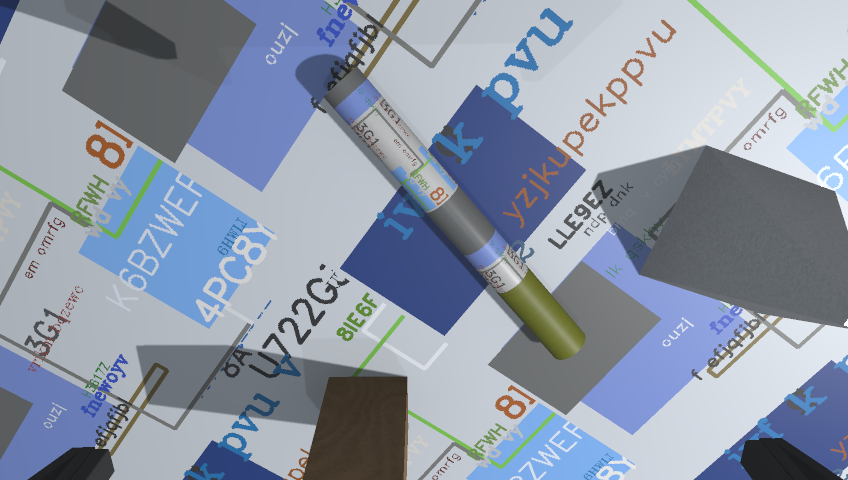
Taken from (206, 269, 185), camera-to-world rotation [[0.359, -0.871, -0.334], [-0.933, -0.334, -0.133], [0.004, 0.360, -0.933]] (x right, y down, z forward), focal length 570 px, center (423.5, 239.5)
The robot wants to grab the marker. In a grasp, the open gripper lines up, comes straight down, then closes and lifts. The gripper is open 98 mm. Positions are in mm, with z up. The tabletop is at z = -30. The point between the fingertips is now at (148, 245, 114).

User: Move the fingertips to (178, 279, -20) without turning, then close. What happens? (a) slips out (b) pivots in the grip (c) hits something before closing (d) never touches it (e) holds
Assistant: a
